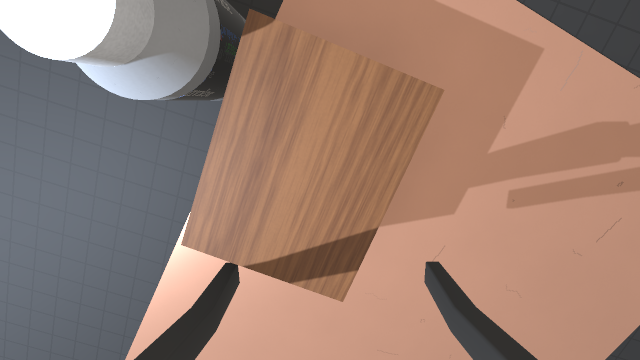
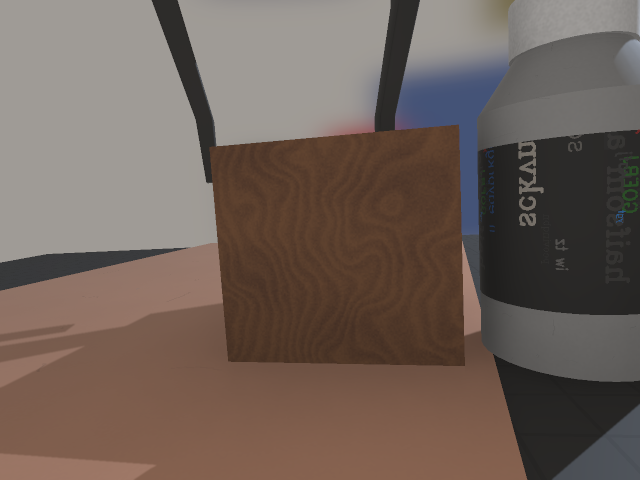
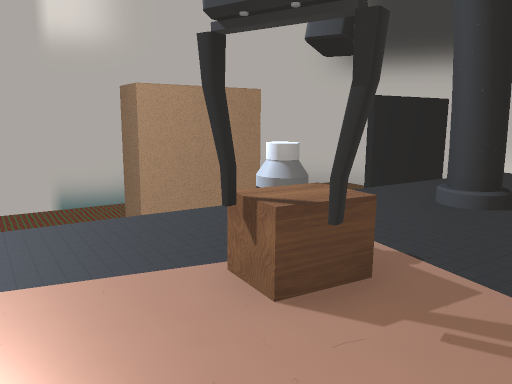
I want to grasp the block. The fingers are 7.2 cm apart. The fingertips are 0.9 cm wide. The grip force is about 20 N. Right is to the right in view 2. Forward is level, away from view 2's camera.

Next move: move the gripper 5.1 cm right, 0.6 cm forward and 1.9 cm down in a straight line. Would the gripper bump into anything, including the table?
Yes
